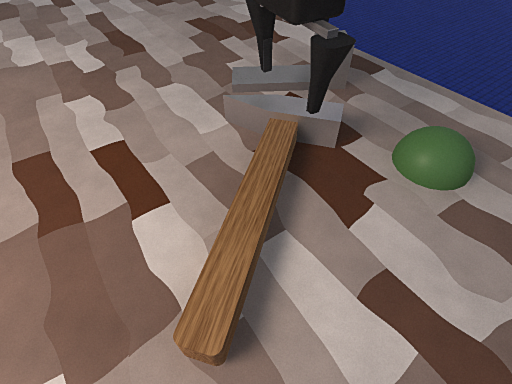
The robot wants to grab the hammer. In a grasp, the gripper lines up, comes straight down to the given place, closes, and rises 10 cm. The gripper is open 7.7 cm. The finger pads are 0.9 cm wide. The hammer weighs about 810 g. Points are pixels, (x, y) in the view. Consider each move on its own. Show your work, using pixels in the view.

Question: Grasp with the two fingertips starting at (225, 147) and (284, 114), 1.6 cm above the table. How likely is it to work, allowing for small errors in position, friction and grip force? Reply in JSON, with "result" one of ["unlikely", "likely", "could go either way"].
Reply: Way in: a finger hits the hammer at (282, 99).
Answer: {"result": "unlikely"}

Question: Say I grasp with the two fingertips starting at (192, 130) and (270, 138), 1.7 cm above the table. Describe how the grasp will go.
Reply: Way in: a finger hits the hammer at (271, 130).
Answer: A finger hits the hammer on the way in.
